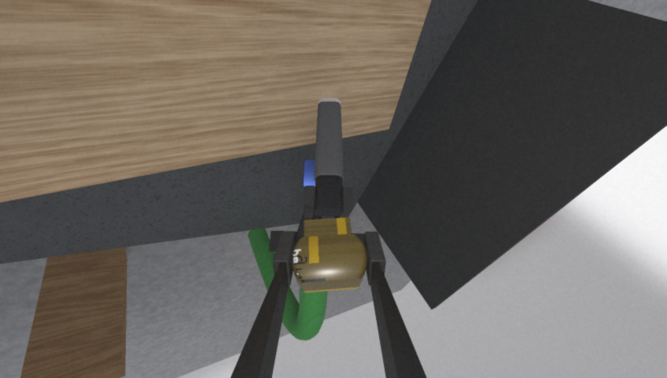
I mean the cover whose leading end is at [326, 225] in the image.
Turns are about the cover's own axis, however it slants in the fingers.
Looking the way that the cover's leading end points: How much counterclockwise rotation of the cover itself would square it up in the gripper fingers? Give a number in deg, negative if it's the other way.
0
